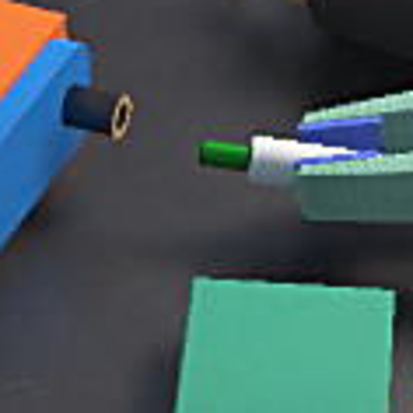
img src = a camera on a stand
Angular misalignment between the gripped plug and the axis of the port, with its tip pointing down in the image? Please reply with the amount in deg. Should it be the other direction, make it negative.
6
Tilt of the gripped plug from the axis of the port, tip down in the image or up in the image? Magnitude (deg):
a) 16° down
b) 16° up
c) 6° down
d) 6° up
c
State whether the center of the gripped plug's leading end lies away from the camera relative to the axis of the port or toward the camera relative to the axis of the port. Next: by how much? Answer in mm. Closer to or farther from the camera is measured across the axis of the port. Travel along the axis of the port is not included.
Can't tell exactly from this view: somewhere between 8.0 mm toward and 2.0 mm away. A closer look or another angle would help.
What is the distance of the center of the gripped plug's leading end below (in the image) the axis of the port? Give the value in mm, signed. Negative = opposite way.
3.0
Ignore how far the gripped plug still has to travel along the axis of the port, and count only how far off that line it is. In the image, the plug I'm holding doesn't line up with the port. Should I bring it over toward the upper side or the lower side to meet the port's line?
upper
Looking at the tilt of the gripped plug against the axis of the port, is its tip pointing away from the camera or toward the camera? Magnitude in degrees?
Unclear from this view: probably between 38° toward and 11° toward. A closer look or another angle would help.
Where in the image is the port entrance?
[121, 117]
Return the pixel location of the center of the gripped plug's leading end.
[199, 152]
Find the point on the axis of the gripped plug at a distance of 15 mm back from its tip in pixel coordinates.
[270, 162]
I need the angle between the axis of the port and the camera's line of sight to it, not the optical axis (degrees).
71°
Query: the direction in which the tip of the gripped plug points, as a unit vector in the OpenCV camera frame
[-0.99, -0.15, 0.02]
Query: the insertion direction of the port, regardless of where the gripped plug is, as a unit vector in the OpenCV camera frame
[-0.91, -0.28, 0.31]
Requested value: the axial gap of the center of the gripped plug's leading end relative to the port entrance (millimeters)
18.8 mm
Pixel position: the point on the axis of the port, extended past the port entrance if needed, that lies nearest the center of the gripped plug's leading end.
[203, 137]
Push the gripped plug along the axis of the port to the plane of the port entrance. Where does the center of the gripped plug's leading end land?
[117, 131]
